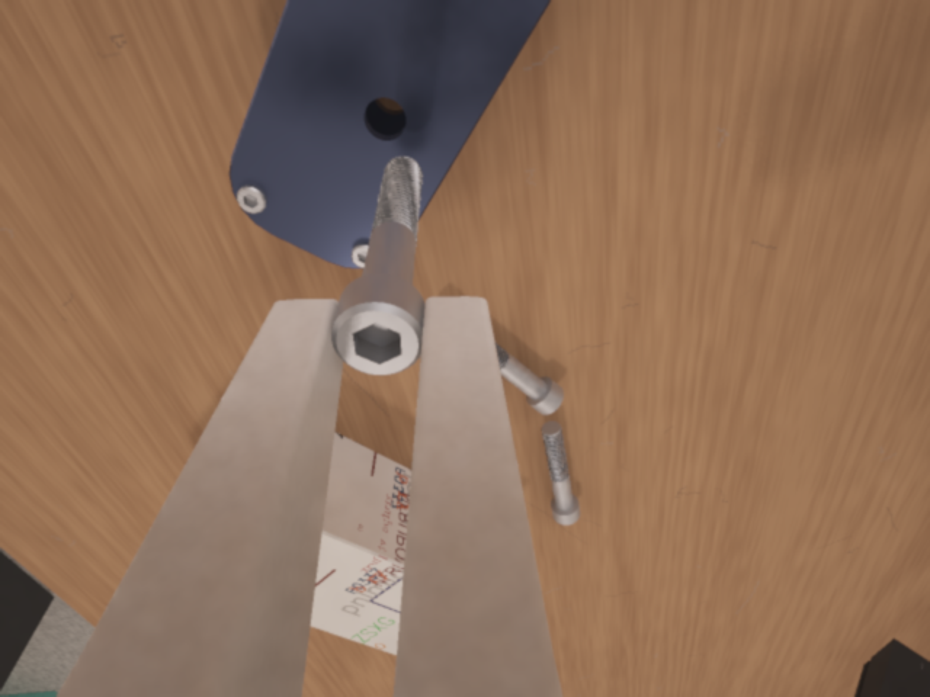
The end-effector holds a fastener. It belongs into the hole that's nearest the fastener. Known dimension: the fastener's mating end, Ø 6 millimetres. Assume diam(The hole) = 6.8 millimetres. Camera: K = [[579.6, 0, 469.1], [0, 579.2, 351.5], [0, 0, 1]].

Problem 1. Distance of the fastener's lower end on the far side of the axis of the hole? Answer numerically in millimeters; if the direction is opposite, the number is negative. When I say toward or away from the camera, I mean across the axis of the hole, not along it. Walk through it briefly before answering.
Tip at (403, 173), hole at (385, 119)
Gap along the axis ≈ 8.3 mm
Pushed straight in, it lands at (407, 154)
Its miss has a component of 26.4 px to the far side
Scale that way ≈ 6.04 px/mm
Offset = 26.4 / 6.04 = 4.4 mm
So: 4.4
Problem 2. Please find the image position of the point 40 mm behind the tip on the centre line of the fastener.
(379, 329)
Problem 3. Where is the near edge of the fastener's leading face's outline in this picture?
(408, 156)
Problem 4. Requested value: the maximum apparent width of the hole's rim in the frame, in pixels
45 px
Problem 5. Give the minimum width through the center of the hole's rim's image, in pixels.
41 px
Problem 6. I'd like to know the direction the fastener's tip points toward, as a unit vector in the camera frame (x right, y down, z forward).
[-0.03, -0.64, 0.77]
